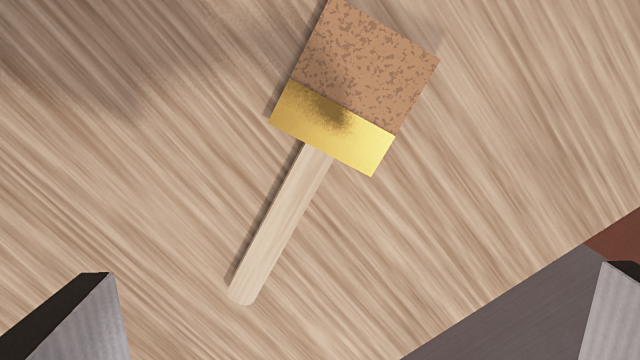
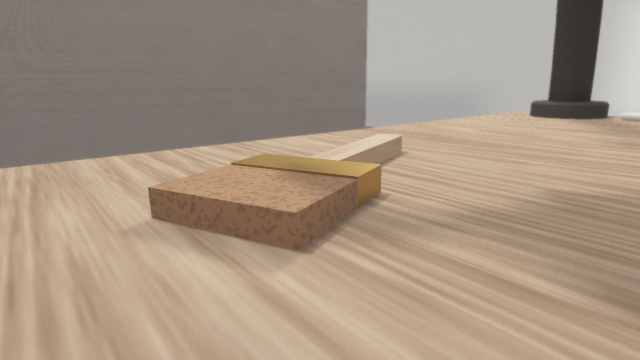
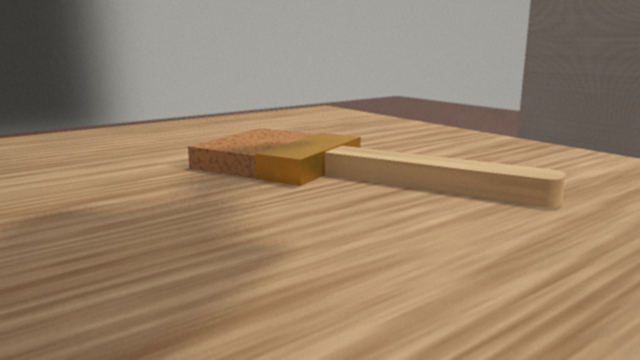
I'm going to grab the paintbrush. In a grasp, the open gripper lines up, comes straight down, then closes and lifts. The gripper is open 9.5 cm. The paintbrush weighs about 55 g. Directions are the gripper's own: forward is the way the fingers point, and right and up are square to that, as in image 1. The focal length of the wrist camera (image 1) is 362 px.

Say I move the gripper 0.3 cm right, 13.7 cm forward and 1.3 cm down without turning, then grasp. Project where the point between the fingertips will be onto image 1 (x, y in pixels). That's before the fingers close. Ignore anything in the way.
(333, 181)

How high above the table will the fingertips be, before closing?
0.7 cm

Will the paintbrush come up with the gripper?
Yes.
